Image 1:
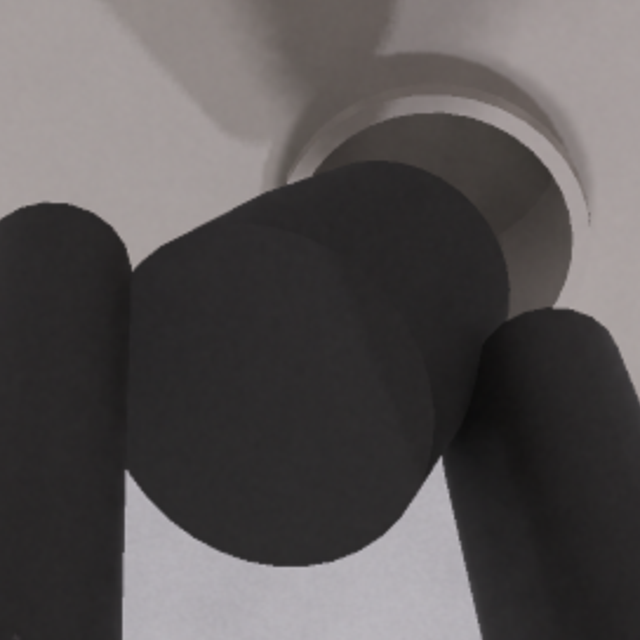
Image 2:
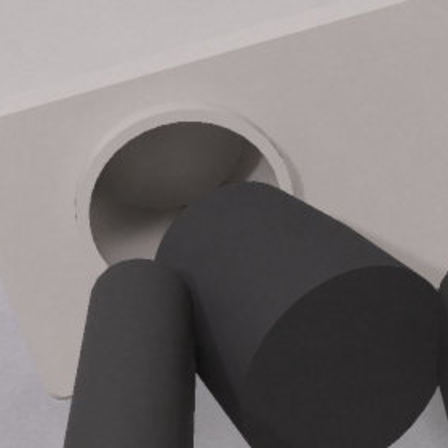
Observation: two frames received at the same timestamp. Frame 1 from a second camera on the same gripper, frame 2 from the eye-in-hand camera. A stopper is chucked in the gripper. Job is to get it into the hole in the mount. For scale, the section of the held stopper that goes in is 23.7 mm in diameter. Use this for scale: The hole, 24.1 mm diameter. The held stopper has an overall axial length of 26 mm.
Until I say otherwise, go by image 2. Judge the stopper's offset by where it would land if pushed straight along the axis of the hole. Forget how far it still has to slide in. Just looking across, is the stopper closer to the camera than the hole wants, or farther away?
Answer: farther away
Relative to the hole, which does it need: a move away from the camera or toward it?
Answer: toward
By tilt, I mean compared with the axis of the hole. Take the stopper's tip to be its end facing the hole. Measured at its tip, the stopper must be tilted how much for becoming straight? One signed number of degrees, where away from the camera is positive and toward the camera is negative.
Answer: +6°
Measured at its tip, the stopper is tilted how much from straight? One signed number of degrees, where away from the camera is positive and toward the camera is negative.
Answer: -6°
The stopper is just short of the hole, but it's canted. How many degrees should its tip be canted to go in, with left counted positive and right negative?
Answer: -17°
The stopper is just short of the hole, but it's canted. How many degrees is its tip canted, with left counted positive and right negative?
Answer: +17°
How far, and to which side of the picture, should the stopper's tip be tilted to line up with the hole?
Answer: 17° to the right
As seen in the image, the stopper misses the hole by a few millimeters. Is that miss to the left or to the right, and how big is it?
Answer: To the right, 3 mm
